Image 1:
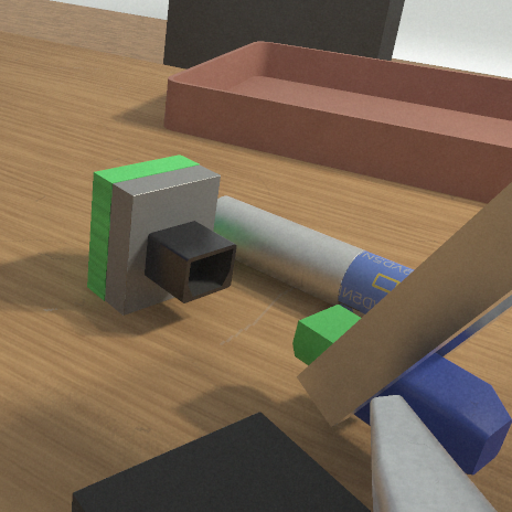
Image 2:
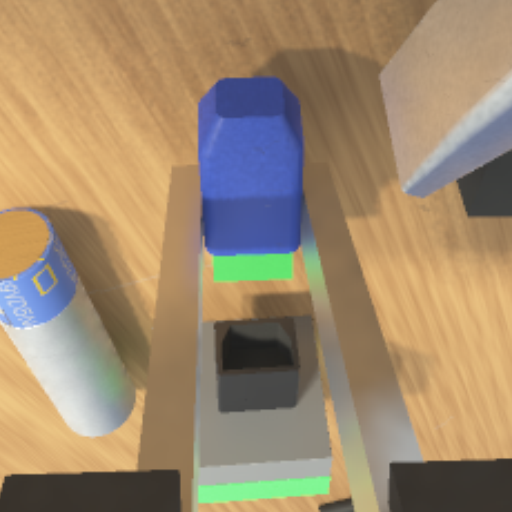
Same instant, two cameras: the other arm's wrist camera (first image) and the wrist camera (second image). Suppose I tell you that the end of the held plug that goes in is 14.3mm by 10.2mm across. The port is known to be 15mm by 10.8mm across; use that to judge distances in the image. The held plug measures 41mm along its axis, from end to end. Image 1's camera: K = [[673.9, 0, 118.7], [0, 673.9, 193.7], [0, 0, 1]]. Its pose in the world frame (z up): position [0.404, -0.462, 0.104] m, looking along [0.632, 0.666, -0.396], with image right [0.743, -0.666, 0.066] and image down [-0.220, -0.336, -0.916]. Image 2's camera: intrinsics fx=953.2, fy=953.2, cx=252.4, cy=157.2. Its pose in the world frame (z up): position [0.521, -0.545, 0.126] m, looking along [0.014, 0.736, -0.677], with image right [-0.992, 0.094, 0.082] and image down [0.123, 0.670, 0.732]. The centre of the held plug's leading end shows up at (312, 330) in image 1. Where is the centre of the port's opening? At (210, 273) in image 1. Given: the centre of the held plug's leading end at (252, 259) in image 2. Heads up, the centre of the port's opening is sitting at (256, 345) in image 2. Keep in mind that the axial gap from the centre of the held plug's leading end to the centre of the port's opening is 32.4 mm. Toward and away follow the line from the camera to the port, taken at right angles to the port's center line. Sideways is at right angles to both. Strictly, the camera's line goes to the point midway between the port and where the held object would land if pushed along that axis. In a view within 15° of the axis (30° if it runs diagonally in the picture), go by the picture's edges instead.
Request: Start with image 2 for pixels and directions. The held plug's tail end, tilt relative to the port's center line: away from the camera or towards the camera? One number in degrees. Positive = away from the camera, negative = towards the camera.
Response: +1
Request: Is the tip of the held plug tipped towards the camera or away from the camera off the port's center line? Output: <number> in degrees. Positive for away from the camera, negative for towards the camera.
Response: -1
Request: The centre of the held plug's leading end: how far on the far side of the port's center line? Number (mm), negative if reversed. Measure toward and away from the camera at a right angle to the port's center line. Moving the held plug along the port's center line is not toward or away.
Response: -1.4
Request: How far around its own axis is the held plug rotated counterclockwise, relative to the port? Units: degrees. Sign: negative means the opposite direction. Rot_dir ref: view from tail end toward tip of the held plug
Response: -2
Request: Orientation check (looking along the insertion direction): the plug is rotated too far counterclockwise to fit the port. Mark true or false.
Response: False
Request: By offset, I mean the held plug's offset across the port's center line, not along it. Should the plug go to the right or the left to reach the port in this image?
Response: The right
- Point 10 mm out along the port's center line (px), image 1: (237, 291)
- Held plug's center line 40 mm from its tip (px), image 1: (487, 443)
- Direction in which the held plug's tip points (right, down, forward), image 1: [-0.60, -0.38, 0.71]
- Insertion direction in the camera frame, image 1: [-0.59, -0.36, 0.73]
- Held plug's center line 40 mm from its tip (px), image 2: (249, 101)
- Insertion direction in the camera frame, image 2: [-0.01, 0.68, 0.73]
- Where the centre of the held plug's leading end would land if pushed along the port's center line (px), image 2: (250, 351)
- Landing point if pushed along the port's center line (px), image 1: (214, 268)
